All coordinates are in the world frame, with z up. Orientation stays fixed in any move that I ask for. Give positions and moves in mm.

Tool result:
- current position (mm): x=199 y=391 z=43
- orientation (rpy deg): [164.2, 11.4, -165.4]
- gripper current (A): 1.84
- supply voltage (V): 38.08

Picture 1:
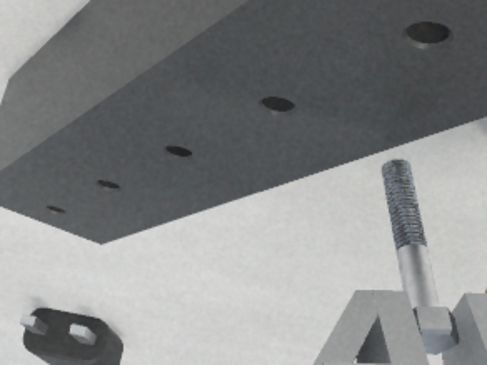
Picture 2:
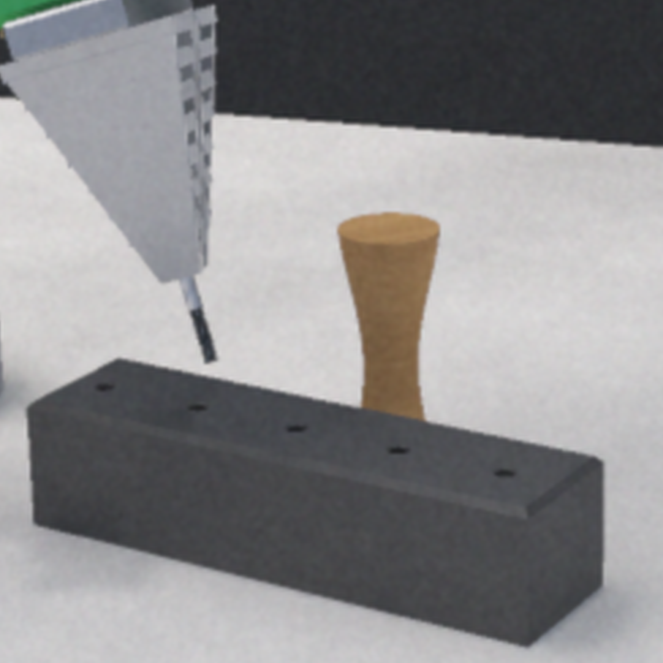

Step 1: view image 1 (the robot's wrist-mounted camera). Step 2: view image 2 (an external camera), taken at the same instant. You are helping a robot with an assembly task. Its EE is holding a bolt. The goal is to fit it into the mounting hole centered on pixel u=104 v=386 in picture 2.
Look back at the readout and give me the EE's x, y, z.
x=199 y=391 z=43
